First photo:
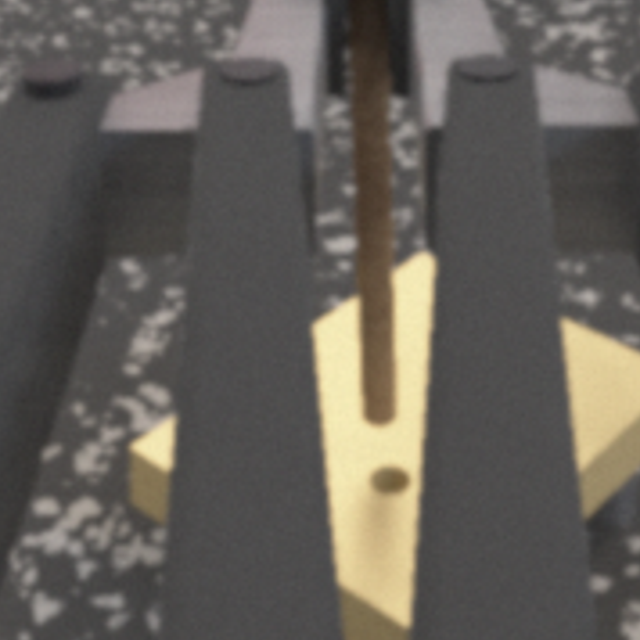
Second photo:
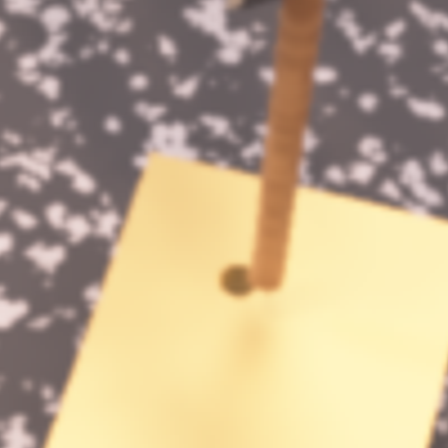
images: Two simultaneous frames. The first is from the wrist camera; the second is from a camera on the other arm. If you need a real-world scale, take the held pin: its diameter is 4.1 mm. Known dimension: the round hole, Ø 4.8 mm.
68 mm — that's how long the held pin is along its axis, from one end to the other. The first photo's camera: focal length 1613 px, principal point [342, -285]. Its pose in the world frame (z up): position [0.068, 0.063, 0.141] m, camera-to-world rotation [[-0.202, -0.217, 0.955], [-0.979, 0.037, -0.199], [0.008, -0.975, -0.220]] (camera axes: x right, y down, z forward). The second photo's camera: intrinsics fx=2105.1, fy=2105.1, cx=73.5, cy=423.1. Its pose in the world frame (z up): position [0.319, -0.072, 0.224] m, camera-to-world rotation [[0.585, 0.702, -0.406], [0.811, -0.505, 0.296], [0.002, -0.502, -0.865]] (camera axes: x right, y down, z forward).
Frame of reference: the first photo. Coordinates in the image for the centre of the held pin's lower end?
[379, 417]
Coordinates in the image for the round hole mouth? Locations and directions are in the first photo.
[390, 480]
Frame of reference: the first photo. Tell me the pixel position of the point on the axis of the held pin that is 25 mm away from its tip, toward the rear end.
[373, 225]
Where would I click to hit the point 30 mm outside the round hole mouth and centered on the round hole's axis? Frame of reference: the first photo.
[394, 234]
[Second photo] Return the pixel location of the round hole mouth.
[238, 280]
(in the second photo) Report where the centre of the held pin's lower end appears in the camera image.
[266, 281]
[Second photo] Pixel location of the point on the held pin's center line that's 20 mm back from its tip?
[282, 163]
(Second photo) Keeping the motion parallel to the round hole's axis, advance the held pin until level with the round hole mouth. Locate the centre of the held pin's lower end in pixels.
[263, 304]
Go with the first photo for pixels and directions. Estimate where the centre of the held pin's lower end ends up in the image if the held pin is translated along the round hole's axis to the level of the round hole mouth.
[379, 454]
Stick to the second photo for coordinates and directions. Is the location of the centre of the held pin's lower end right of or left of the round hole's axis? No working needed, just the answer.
right
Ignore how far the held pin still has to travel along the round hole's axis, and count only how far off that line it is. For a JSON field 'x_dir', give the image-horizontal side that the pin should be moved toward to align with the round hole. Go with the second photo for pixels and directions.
left
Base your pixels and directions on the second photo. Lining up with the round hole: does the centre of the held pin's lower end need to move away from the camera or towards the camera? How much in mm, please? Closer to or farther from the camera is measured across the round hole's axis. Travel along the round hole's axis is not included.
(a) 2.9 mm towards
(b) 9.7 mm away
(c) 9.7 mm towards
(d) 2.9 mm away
d
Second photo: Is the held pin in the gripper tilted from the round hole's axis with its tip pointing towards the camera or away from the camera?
towards
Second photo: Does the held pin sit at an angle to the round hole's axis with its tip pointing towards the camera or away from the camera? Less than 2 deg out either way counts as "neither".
towards
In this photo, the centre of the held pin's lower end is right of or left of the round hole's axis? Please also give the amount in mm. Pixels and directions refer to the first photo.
1.3 mm left
